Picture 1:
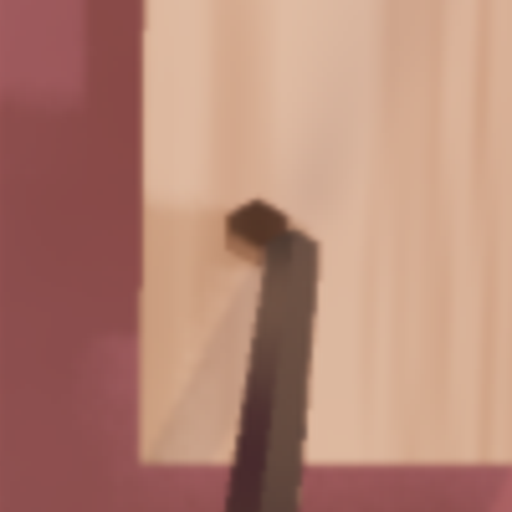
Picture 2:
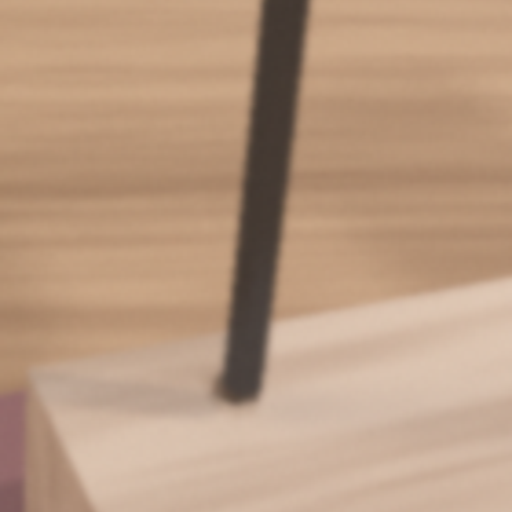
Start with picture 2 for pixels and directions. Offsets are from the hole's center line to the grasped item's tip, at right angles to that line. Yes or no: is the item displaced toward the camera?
Yes
